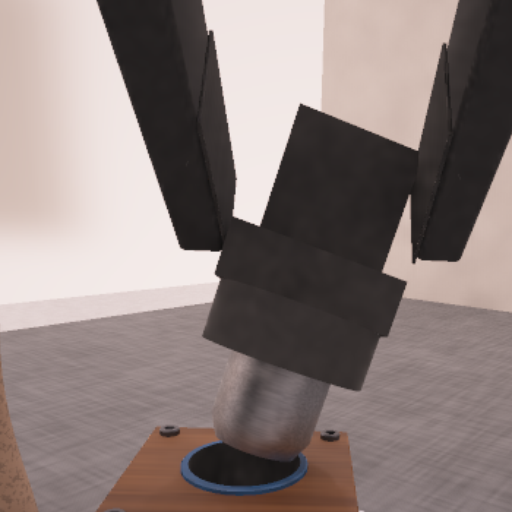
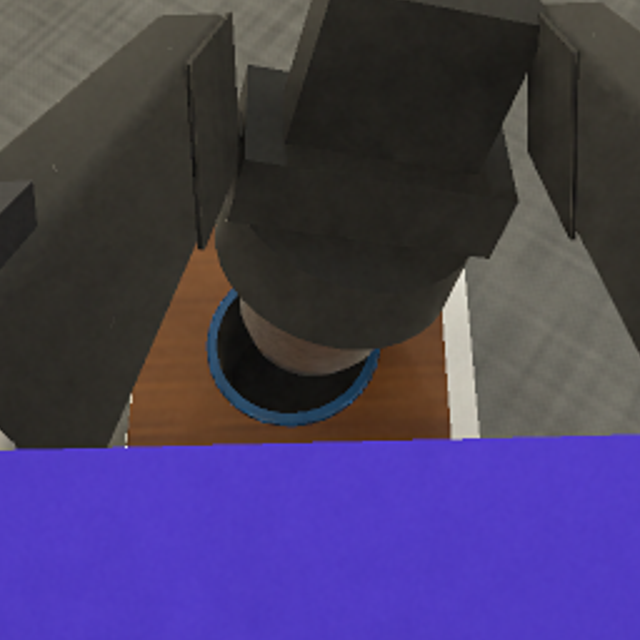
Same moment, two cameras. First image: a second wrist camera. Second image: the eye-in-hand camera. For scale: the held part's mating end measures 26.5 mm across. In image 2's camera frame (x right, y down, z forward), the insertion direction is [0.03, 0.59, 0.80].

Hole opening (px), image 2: (293, 338)
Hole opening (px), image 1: (245, 461)
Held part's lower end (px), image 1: (254, 446)
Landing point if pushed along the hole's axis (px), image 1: (254, 461)
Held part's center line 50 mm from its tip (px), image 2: (379, 134)

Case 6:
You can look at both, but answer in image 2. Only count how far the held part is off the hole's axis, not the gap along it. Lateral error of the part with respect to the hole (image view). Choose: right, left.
Right
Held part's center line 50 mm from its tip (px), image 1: (318, 258)
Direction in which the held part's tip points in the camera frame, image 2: [-0.27, 0.74, 0.62]

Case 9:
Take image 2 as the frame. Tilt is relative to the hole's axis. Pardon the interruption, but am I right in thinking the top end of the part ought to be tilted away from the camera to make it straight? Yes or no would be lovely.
No

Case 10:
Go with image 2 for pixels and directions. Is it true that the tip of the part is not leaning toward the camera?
No

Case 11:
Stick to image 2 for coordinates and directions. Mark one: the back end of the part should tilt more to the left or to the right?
left

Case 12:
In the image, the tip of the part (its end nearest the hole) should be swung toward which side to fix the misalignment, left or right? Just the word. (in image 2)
right
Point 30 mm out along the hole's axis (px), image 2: (278, 262)
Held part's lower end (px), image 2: (305, 327)
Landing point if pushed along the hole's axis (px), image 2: (306, 337)
